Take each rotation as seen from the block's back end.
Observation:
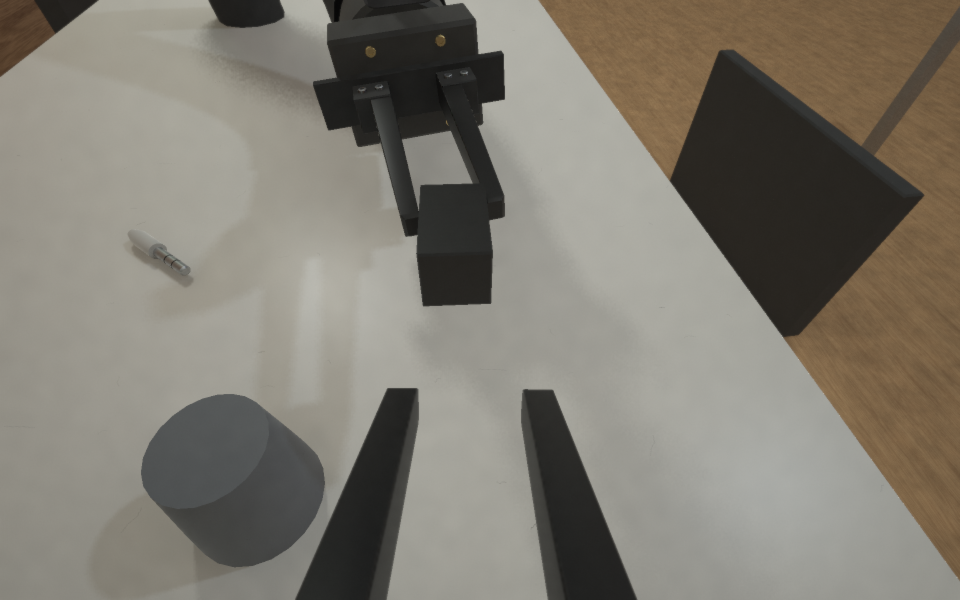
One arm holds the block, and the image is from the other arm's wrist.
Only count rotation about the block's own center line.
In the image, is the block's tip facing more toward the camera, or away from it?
toward

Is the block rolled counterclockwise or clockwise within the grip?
counterclockwise

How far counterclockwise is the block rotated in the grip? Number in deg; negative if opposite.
5
